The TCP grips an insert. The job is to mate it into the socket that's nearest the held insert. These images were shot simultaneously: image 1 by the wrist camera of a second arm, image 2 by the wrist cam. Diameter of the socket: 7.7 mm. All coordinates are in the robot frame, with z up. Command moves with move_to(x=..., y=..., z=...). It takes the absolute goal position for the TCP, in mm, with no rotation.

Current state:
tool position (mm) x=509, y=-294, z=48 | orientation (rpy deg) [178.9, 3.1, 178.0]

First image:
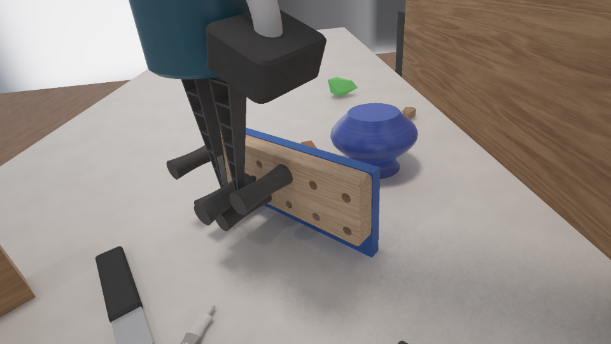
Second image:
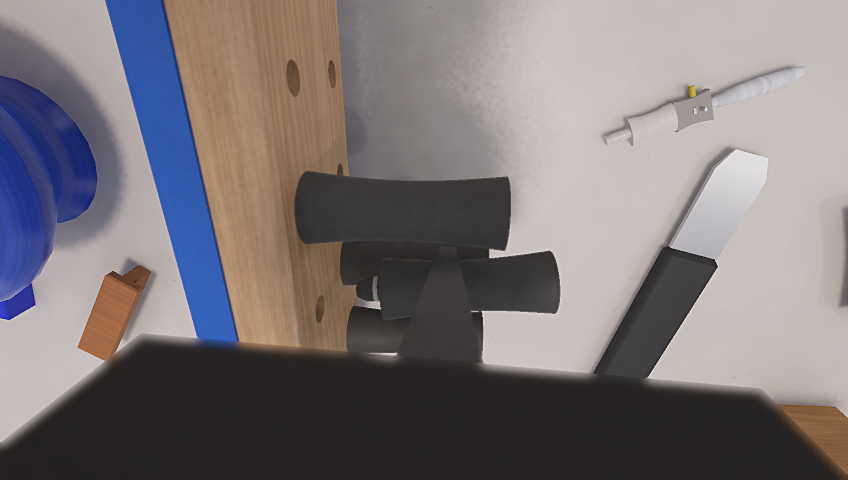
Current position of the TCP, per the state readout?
x=509, y=-294, z=48
